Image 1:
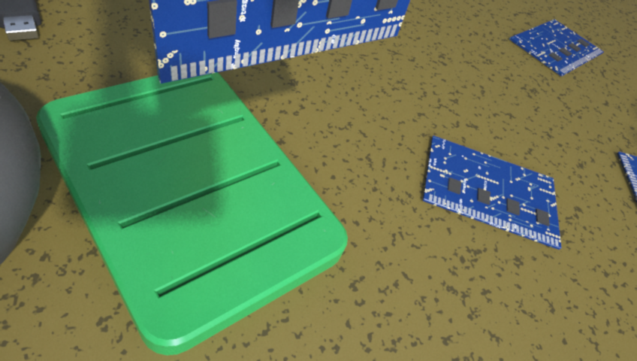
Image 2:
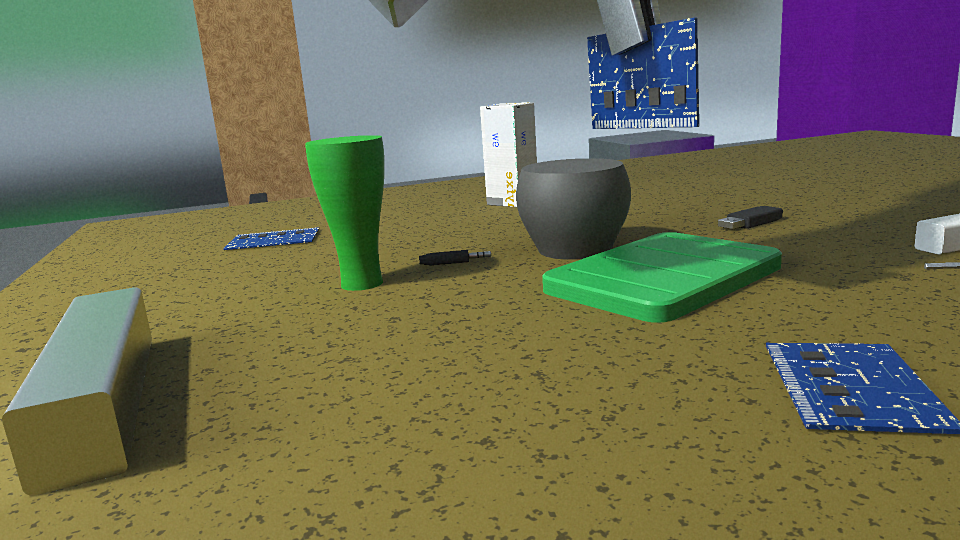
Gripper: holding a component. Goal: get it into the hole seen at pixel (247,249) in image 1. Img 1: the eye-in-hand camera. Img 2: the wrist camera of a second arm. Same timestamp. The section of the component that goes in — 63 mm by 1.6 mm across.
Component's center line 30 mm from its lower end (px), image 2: x=638, y=59
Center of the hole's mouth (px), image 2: x=618, y=280
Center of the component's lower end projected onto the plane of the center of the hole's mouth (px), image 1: x=258, y=222
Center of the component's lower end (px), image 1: x=292, y=55
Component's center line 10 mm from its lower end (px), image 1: x=298, y=18
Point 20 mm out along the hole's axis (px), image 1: x=253, y=216
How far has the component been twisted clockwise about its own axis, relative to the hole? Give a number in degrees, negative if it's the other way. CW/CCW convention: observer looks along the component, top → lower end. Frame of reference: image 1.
+6
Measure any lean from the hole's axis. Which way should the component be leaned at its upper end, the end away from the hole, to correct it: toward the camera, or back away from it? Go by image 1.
Back away from it
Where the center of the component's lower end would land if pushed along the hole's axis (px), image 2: x=642, y=279
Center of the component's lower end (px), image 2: x=641, y=128
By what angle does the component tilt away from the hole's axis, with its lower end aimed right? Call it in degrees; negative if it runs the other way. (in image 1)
+2
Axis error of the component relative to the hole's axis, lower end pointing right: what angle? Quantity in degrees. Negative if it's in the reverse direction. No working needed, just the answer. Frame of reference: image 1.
+2
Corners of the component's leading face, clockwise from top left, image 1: x=163, y=78, x=390, y=33, x=393, y=37, x=166, y=83
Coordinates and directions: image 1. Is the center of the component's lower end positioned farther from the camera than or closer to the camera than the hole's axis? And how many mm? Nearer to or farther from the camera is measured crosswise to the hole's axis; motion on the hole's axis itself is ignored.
Farther, 11.4 mm
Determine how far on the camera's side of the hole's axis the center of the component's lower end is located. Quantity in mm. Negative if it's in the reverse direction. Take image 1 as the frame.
-11.4
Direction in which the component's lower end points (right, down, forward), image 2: [0.10, 0.96, 0.24]
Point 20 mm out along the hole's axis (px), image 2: x=617, y=240
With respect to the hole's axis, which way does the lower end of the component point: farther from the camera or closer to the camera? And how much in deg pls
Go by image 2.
Closer, 1 deg
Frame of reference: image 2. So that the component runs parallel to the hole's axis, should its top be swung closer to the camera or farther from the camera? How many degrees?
Closer, 1 deg
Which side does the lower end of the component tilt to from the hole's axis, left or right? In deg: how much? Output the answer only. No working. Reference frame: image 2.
Right, 2 deg
